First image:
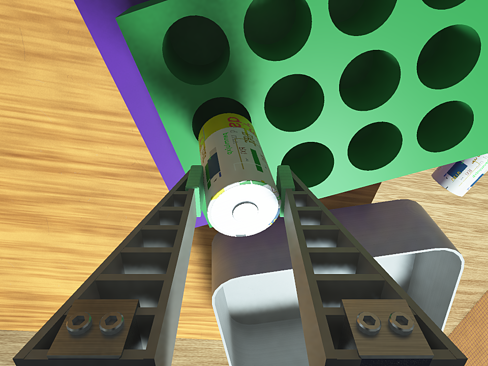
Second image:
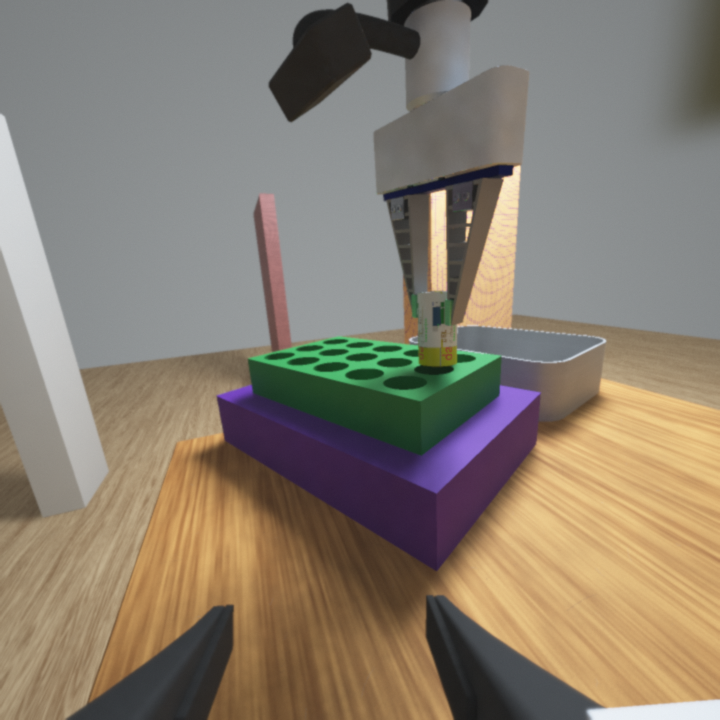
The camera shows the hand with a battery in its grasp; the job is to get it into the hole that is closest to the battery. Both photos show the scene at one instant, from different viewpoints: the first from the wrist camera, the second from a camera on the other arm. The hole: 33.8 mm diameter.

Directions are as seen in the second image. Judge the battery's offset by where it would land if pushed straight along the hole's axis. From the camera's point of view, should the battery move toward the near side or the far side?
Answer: Toward the near side.
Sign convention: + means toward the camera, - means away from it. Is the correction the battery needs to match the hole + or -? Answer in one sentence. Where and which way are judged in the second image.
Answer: The correction is +.
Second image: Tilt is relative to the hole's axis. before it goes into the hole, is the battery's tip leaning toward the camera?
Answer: yes
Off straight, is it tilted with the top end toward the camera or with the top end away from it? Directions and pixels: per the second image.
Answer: Top away
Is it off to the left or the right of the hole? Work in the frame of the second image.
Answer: right
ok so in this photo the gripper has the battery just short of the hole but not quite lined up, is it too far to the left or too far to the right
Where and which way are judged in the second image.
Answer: too far to the right
